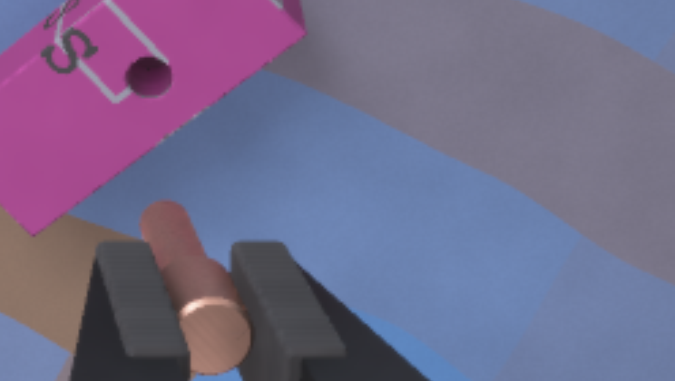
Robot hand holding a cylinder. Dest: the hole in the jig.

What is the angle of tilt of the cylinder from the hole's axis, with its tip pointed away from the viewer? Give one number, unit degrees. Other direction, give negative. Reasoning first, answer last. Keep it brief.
Tip at (163, 220)
30 mm back along its center line: (211, 337)
If it were straight, that would be at (161, 366)
The difference has a component of 27.9 px toward the viewer
At about 8.0 px/mm, that's 27.9 / 8.0 = 3.5 mm
Its tail end leans asin(3.5 / 30) = 7° that way, so its tip points away from the viewer
Answer: 7
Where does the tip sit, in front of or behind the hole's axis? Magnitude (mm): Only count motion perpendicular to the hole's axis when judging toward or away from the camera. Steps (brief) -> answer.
Tip at (163, 220), hole at (149, 78)
Gap along the axis ≈ 45.1 mm
Pushed straight in, it lands at (165, 70)
Its miss has a component of 9.3 px toward the viewer
Scale that way ≈ 5.94 px/mm
Offset = 9.3 / 5.94 = 1.6 mm
Answer: in front, 1.6 mm
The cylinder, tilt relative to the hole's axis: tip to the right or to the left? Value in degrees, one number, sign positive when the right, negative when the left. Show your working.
Tip at (163, 220)
30 mm back along its center line: (211, 337)
If it were straight, that would be at (161, 366)
The difference has a component of 49.5 px to the right
At about 9.73 px/mm, that's 49.5 / 9.73 = 5.1 mm
Its tail end leans asin(5.1 / 30) = 10° that way, so its tip points to the left
Answer: -10
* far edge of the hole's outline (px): (149, 99)
